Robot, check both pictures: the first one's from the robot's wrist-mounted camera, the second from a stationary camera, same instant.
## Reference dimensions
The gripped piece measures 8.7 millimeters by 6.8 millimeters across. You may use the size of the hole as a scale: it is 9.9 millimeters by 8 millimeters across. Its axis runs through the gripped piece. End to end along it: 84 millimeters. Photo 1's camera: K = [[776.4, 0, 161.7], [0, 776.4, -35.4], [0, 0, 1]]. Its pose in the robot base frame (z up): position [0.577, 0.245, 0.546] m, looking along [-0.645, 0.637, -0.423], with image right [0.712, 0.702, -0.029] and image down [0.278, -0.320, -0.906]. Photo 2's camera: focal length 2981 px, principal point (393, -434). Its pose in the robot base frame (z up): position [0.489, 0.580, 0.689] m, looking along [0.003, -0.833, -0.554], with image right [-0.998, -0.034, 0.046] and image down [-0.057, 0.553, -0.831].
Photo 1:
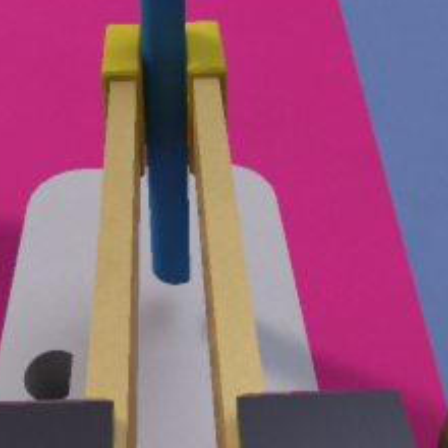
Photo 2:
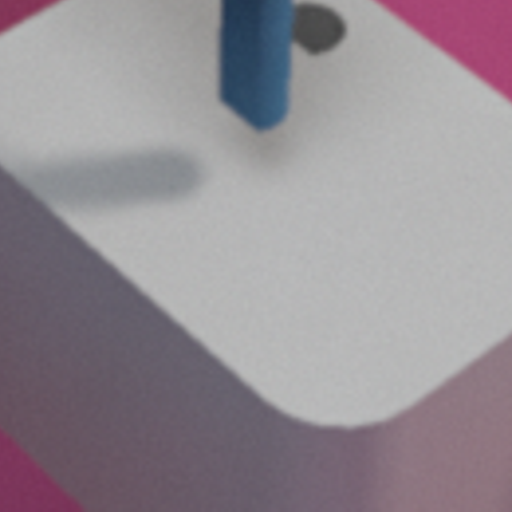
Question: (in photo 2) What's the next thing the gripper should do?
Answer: Move the gripped piece 6.5 mm right and 24.8 mm to the far side. Then guide it straight in.
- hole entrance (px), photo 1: (53, 375)
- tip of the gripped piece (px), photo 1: (175, 266)
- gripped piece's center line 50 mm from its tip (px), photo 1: (168, 26)
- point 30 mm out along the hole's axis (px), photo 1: (35, 242)
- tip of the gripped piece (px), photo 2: (253, 107)
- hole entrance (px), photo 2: (307, 28)
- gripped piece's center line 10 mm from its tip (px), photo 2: (254, 45)
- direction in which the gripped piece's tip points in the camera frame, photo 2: [-0.05, 0.83, 0.55]
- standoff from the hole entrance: 9.7 mm
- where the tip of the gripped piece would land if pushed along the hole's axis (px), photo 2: (251, 165)
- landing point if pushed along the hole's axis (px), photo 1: (176, 305)
